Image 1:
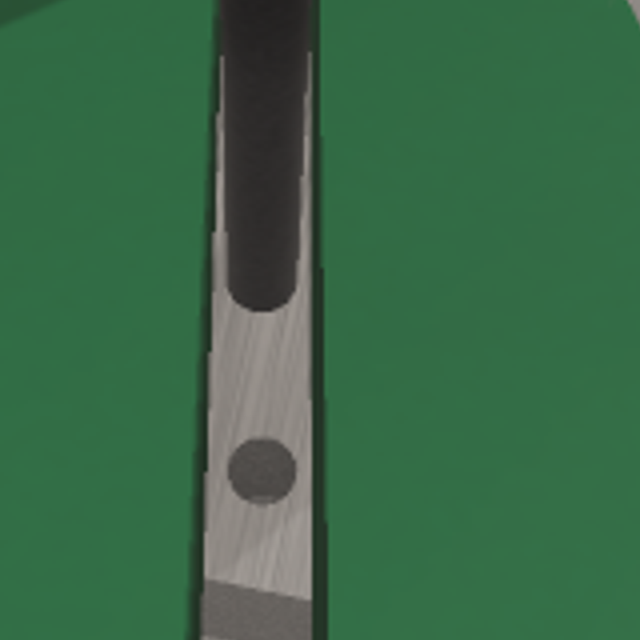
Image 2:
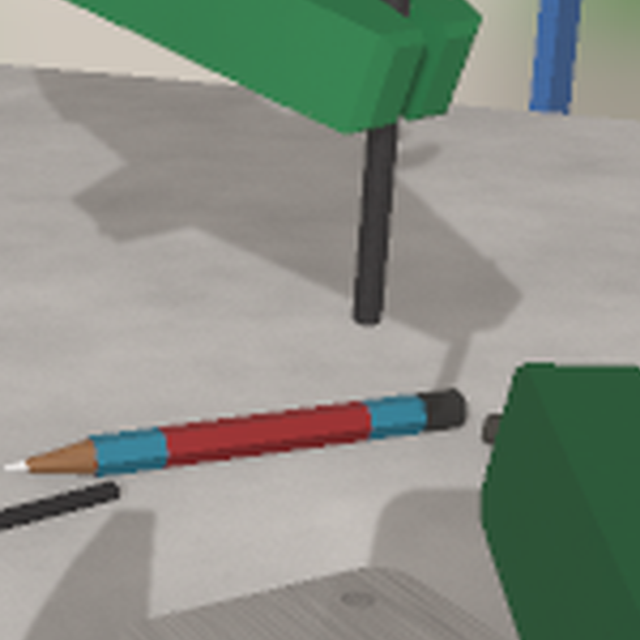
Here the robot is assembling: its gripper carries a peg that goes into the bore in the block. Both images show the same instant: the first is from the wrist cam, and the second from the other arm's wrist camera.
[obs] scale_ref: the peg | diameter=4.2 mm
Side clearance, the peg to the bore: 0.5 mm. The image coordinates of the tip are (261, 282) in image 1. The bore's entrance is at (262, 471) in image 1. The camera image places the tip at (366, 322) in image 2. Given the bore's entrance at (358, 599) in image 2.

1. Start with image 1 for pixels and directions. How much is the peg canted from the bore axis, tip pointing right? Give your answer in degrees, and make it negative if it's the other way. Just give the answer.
-1

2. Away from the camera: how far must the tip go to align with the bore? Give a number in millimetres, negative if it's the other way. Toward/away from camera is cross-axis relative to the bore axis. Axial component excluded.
1.4

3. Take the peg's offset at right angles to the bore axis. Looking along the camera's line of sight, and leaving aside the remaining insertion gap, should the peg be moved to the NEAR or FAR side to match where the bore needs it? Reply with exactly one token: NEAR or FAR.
FAR

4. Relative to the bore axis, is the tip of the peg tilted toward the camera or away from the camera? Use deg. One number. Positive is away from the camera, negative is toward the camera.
-2
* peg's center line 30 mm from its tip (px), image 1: (265, 39)
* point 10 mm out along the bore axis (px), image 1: (261, 431)
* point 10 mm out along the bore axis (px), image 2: (362, 540)
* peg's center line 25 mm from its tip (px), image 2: (381, 150)
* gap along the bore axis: 44.4 mm
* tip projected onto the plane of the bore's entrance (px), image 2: (350, 596)
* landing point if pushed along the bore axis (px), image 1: (266, 489)

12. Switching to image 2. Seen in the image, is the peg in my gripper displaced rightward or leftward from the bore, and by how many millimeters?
Leftward, 1.3 mm

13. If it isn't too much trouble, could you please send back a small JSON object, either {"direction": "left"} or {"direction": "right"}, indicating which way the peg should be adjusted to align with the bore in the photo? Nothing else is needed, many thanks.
{"direction": "right"}
